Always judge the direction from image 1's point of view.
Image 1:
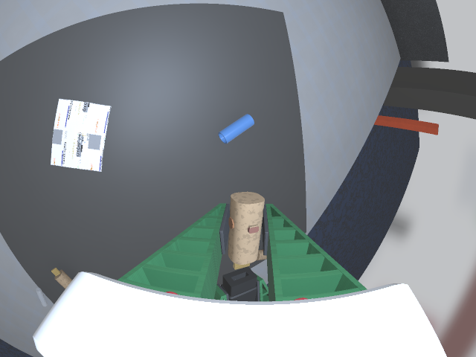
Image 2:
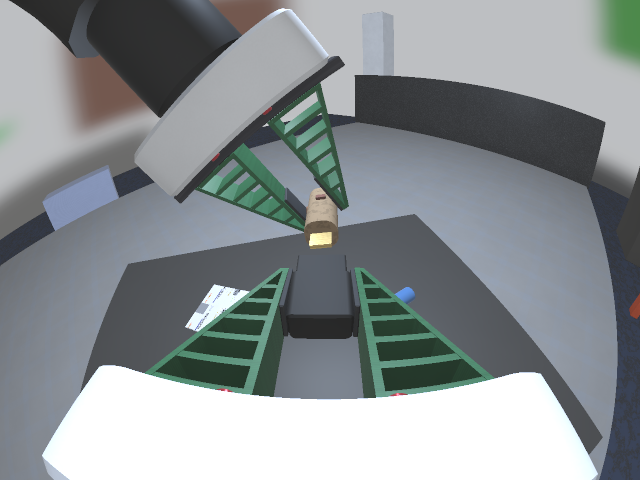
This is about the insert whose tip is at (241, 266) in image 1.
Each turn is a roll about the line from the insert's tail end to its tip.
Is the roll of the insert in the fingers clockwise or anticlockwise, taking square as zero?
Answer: Anticlockwise
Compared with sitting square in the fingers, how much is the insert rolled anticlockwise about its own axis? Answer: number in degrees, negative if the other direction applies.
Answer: 29
